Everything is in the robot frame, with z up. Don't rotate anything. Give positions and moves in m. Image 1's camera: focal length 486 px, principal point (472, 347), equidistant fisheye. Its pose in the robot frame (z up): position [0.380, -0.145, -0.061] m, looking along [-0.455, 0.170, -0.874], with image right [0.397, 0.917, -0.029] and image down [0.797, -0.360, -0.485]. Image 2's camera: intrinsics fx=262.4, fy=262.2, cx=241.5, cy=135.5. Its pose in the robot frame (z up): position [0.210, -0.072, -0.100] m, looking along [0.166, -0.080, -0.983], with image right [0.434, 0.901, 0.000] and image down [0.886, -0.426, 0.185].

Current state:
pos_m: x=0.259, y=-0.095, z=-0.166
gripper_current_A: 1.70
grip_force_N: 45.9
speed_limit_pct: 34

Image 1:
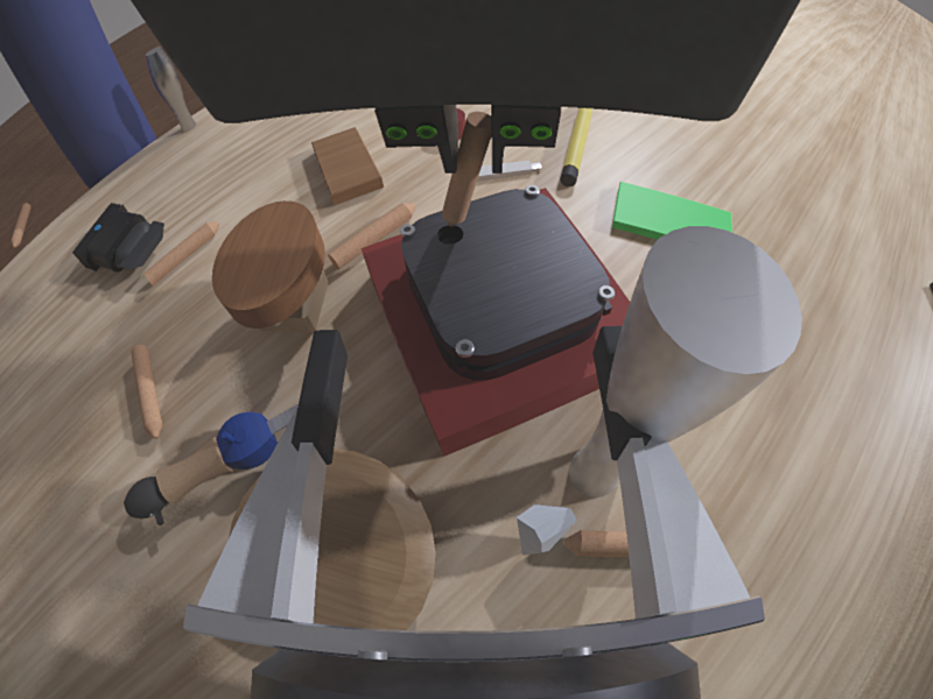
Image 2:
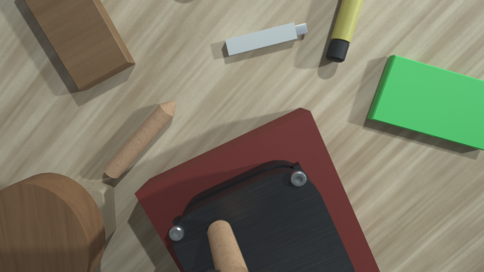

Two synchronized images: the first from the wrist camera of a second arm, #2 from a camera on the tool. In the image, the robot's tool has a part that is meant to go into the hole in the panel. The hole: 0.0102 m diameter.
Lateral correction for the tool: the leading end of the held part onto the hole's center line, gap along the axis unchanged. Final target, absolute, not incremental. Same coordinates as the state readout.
x=0.264, y=-0.097, z=-0.166
